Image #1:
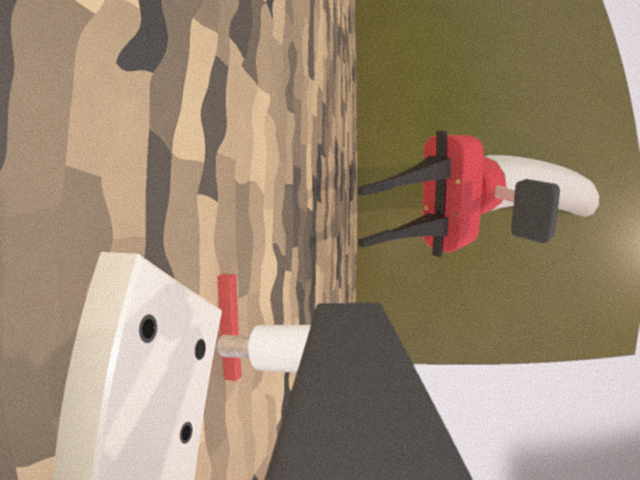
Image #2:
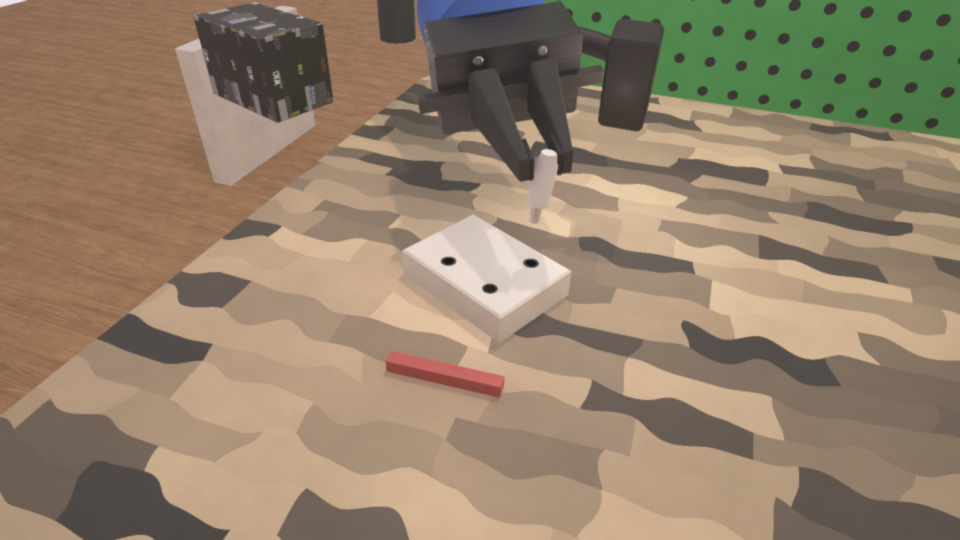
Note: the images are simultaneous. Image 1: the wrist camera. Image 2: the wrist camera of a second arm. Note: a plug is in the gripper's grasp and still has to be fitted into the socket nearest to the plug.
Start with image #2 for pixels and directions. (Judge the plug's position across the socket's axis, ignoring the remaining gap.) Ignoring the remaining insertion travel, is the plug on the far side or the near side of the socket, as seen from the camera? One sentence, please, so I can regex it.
It is on the far side.
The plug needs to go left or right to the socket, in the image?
Right
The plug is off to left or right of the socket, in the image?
Left
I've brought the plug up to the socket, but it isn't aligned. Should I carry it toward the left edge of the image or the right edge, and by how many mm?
The right edge, 0.7 mm
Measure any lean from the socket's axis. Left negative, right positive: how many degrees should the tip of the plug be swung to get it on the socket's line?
7°
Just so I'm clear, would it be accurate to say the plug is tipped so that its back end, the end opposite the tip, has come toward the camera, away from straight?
No
